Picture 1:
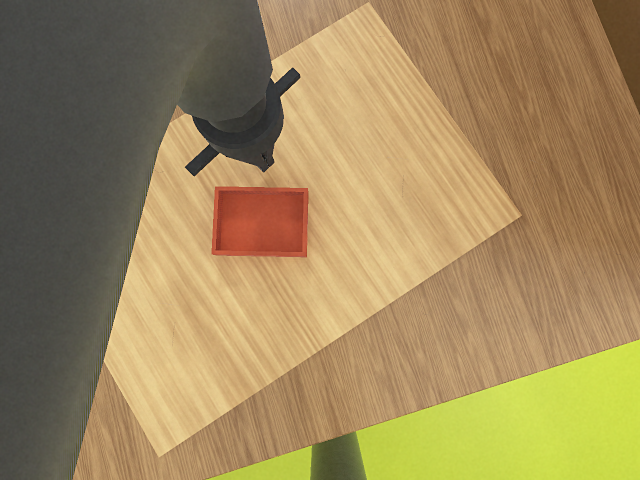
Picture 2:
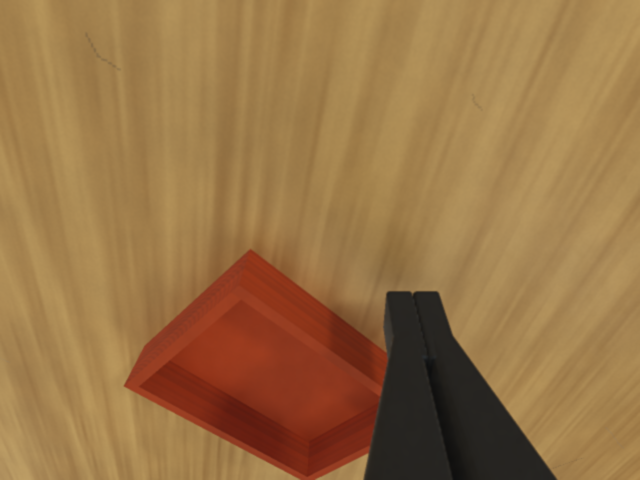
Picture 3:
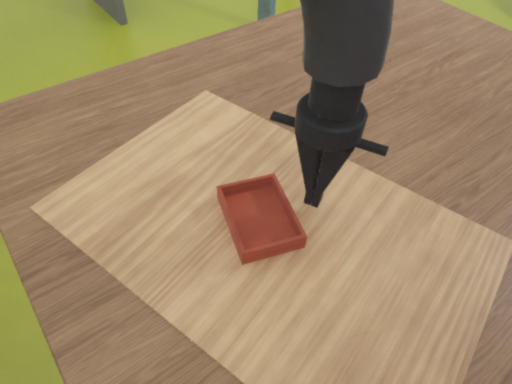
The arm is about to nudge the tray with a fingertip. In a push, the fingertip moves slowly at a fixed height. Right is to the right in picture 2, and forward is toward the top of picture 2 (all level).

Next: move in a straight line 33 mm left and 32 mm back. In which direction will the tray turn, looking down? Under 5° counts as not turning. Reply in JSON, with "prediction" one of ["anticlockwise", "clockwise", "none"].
{"prediction": "none"}
